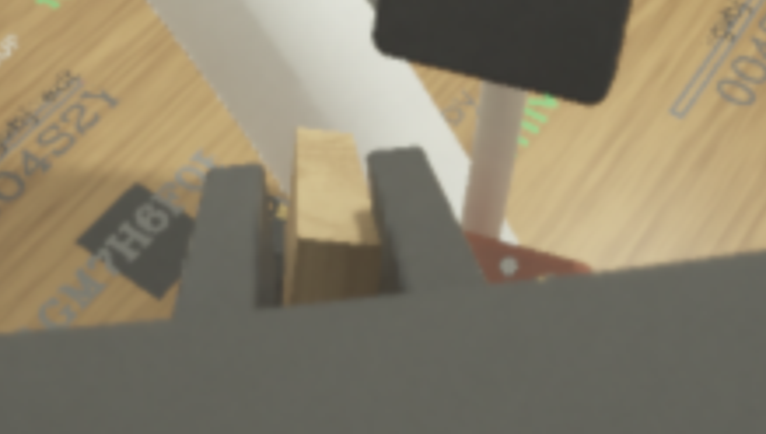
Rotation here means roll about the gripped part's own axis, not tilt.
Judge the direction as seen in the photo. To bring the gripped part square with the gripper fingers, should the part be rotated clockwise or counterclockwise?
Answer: Counterclockwise
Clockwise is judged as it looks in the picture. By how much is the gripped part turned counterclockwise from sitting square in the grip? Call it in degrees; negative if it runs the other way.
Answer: -12.3
